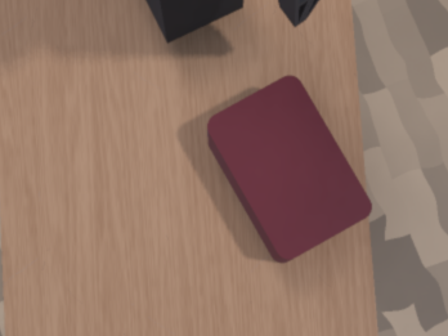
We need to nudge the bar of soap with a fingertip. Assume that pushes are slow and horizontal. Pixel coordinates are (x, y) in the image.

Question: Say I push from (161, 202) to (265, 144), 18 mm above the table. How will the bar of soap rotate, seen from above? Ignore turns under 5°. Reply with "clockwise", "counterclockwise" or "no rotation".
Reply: clockwise
